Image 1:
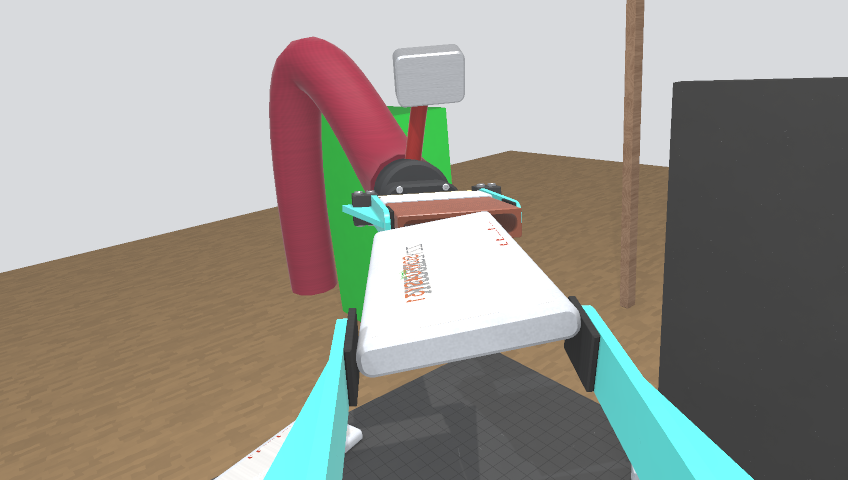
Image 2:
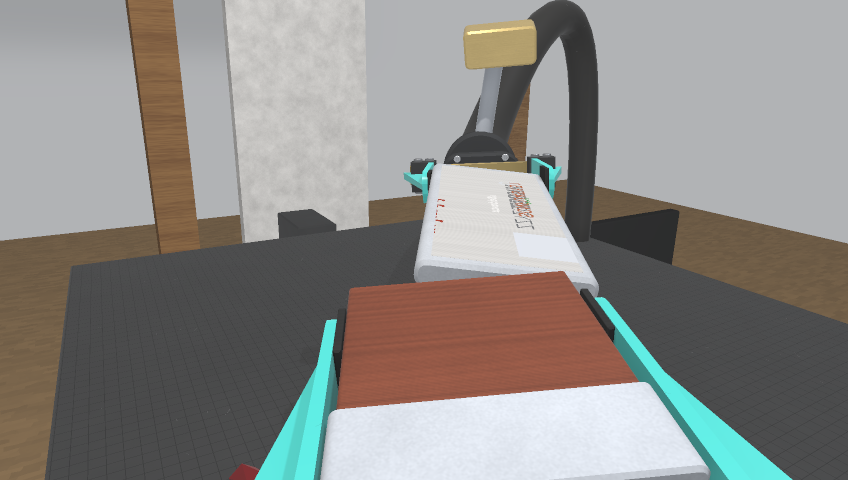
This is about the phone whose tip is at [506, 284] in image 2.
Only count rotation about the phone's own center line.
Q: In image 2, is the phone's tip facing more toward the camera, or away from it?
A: Toward
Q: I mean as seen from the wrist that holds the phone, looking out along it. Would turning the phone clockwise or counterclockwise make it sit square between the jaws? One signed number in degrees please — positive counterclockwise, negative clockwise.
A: -8.6
